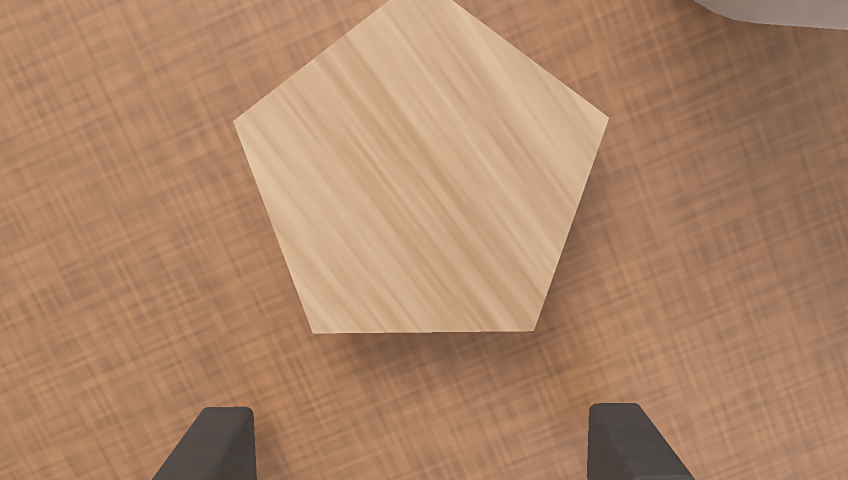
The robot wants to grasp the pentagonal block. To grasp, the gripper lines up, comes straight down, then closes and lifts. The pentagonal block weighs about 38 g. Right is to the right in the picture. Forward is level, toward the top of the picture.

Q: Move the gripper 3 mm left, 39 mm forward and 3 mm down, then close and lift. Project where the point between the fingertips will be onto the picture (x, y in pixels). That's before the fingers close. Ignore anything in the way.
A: [407, 256]

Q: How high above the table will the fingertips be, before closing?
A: 8 mm

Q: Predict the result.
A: It's held firmly, and lifts cleanly.

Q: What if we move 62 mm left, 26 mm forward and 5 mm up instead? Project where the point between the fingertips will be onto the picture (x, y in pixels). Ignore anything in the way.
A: [102, 329]

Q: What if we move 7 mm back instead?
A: [421, 477]

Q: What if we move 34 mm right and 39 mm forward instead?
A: [593, 261]
